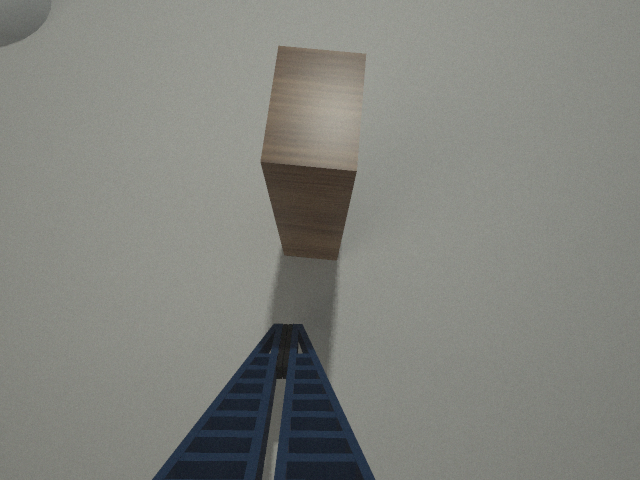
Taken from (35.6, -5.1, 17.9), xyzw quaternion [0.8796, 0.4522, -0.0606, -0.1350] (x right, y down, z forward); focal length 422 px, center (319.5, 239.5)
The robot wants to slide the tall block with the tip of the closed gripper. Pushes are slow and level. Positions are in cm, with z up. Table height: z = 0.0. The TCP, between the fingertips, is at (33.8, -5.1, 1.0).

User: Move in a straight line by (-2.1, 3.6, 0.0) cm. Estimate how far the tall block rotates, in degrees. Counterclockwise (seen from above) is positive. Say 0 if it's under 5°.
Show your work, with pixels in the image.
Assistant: The push goes from (288, 329) to (331, 237).
In the image, it goes mostly up.
The center of mass is at (315, 179). Projected to the push's height, it's at (314, 213).
The push's line passes right of the center of mass.
Pushing up, right of the center of mass, turns it counterclockwise.
Answer: 13
